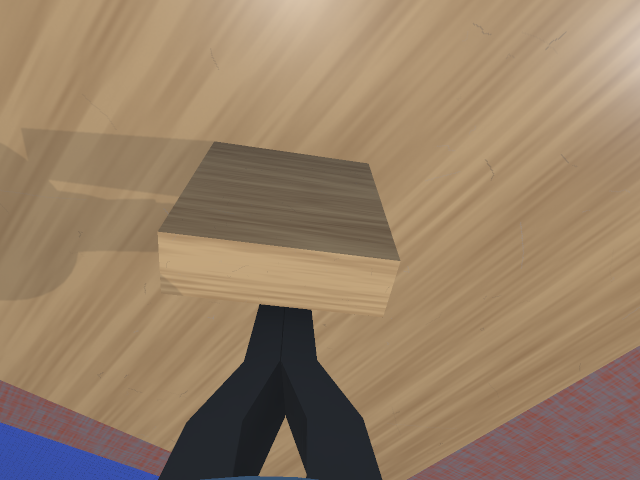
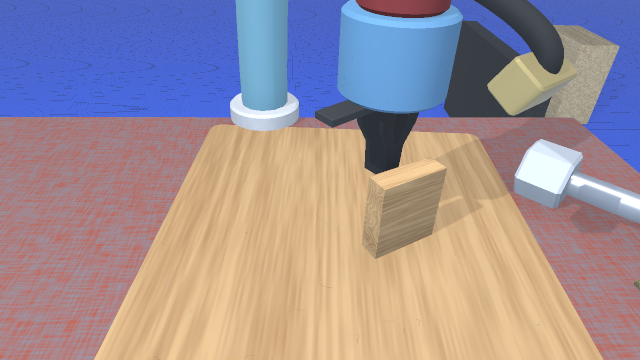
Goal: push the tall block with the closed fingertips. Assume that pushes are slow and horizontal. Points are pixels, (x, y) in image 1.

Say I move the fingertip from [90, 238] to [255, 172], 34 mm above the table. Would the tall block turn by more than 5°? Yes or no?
Yes
